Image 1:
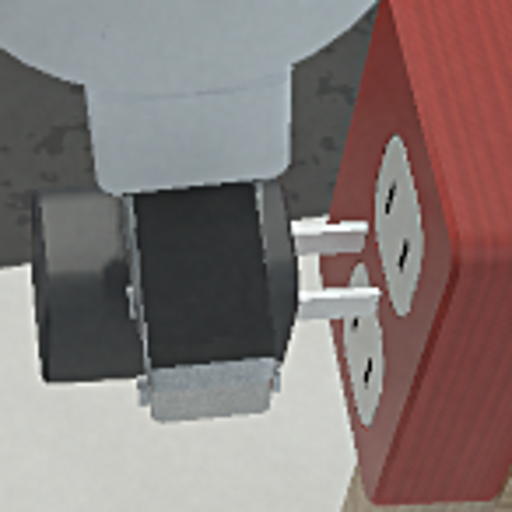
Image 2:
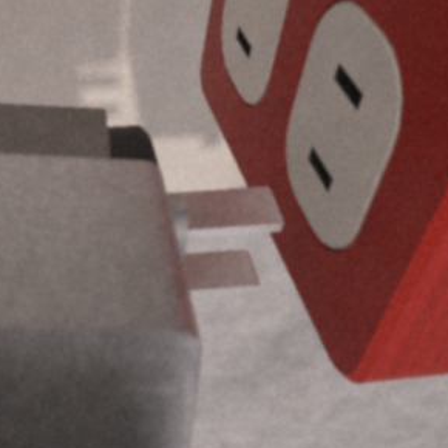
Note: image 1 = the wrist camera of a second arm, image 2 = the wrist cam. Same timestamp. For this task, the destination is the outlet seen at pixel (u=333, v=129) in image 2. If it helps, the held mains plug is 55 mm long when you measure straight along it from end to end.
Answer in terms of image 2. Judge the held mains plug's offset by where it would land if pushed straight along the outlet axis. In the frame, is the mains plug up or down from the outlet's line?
It's down from the line in the frame.

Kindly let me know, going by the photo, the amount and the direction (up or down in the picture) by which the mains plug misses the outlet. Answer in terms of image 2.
Down, 13.7 mm

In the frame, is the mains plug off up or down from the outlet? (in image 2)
down

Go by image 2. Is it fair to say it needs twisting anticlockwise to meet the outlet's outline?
Yes

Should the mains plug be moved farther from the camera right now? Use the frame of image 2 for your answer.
No

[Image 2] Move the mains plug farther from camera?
No
